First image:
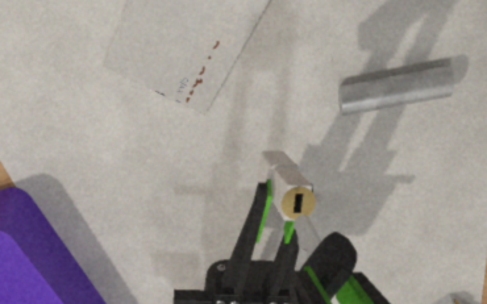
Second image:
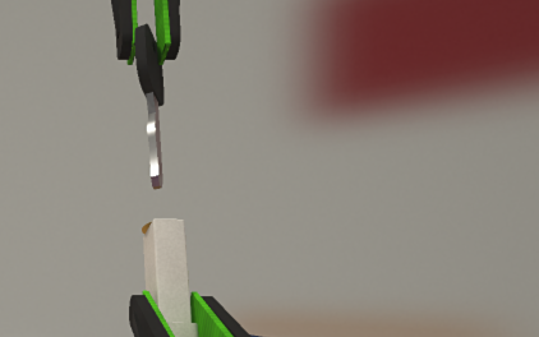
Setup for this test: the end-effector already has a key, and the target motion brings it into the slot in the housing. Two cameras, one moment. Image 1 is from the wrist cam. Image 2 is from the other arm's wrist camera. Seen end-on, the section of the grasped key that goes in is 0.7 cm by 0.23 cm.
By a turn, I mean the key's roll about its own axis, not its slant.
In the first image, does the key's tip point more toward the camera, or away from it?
away
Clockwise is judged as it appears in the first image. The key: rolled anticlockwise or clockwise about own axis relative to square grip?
clockwise
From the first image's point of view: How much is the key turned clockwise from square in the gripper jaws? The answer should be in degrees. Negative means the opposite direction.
28
